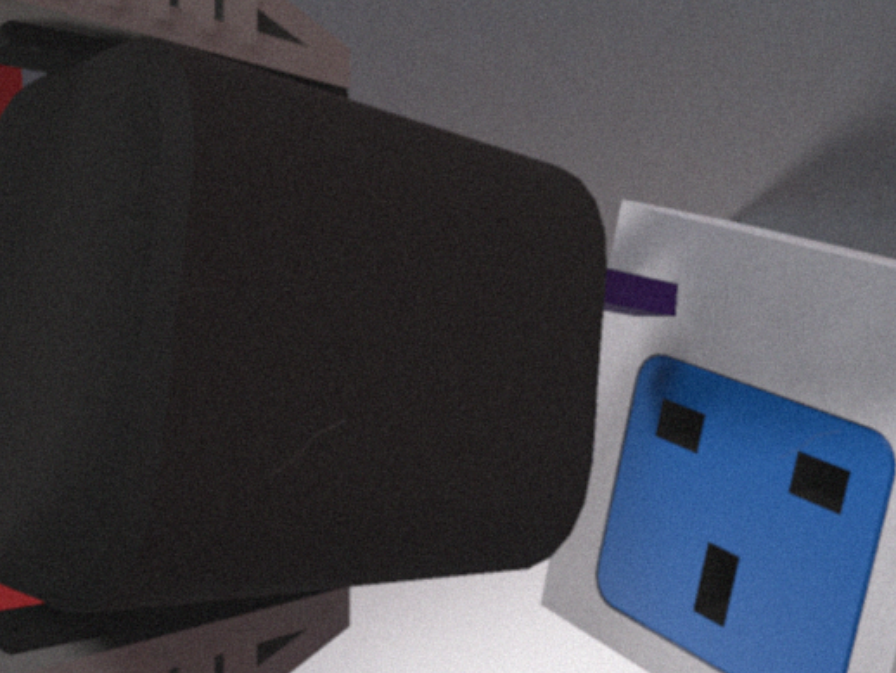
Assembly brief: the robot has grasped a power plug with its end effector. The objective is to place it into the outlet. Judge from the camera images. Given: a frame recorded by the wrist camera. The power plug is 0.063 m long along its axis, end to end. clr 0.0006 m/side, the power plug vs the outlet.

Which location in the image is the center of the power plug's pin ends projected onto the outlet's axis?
(697,532)
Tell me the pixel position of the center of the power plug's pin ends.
(591,375)
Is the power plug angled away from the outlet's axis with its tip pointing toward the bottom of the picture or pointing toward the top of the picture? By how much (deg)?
4° down
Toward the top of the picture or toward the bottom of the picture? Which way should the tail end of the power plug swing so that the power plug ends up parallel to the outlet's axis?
down
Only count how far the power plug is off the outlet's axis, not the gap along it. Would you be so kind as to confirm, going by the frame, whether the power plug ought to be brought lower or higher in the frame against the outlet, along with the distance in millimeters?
Lower, 20.1 mm
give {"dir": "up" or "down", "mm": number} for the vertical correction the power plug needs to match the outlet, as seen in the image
{"dir": "down", "mm": 20.1}
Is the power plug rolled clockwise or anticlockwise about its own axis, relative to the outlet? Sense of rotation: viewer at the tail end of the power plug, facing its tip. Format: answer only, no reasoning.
anticlockwise
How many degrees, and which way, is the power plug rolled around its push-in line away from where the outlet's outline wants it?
14° counterclockwise.
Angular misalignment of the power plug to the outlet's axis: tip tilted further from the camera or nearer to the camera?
further
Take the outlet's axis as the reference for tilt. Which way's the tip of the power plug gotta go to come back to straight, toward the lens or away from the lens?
Toward
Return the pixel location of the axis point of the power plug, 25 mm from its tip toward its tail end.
(429,358)
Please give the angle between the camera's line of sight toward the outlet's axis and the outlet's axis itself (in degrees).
39
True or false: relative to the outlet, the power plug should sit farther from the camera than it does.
False
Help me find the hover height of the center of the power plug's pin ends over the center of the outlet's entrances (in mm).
5.9
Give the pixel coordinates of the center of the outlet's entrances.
(728,526)
